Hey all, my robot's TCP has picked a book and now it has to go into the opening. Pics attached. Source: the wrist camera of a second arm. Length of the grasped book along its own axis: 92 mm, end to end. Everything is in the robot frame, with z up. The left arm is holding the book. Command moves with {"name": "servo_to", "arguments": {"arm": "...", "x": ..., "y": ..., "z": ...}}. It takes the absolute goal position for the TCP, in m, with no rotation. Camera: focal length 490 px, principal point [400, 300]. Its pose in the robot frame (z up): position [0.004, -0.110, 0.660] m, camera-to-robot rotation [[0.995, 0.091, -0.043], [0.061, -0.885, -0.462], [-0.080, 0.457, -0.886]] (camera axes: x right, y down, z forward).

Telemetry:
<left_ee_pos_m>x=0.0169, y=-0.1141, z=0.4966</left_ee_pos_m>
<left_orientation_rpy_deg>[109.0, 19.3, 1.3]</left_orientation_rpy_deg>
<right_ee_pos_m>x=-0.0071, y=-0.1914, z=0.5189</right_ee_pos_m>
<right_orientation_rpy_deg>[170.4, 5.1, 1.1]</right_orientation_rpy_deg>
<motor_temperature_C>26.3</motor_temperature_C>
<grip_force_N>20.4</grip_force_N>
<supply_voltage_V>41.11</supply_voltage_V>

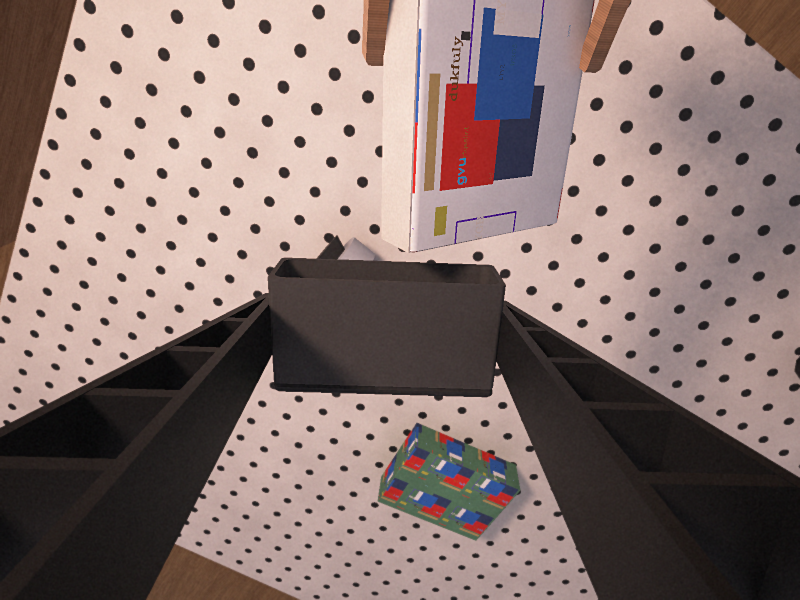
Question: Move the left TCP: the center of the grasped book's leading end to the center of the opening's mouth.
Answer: {"name": "servo_to", "arguments": {"arm": "left", "x": -0.0107, "y": -0.1225, "z": 0.5185}}

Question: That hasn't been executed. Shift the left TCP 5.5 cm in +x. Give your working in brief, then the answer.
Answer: Now at x=0.0169, y=-0.1141, z=0.4966
Move by x=0.0550, y=0.0000, z=0.0000
x: 0.0169 + 0.0550 = 0.0719
y: -0.1141 + 0.0000 = -0.1141
z: 0.4966 + 0.0000 = 0.4966
So: {"name": "servo_to", "arguments": {"arm": "left", "x": 0.0719, "y": -0.1141, "z": 0.4966}}
